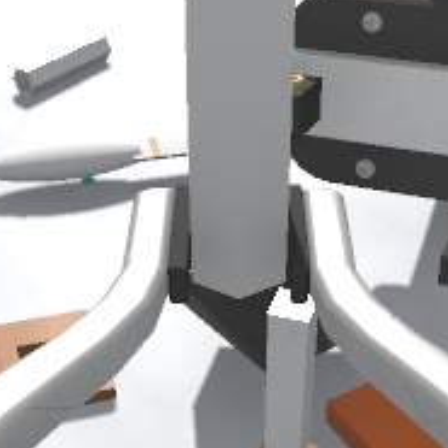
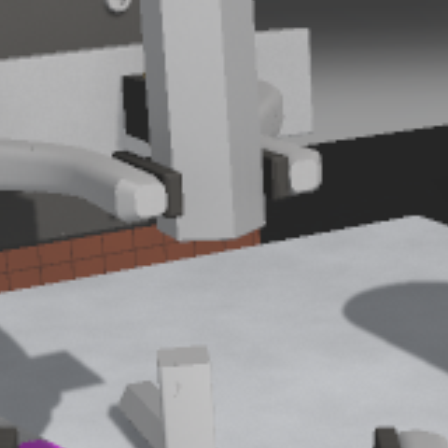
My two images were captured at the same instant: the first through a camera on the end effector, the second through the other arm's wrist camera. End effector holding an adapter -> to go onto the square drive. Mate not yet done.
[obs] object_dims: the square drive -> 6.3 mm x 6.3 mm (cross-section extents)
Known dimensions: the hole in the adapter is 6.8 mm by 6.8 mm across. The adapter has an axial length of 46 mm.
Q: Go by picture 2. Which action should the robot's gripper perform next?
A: Turn the adapter 19.1° clockwise, as seen from its upper end. Shift the adapter 5 mm to the left and 10 mm nearer to the camera. Then push it straight on.
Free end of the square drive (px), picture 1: x=293, y=304
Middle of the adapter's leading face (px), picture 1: x=238, y=267
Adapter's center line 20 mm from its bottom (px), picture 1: x=239, y=140
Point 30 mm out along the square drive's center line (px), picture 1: x=301, y=132
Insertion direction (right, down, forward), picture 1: [0.00, 0.92, 0.39]
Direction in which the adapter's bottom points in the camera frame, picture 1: [0.00, 0.92, 0.39]
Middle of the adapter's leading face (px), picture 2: x=211, y=228
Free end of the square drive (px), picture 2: x=182, y=356
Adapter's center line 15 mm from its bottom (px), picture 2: x=203, y=113
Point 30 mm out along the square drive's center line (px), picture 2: x=165, y=115
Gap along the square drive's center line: 13 mm
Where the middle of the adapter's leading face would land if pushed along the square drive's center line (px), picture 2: x=217, y=326
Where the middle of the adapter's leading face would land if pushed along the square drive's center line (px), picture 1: x=238, y=338
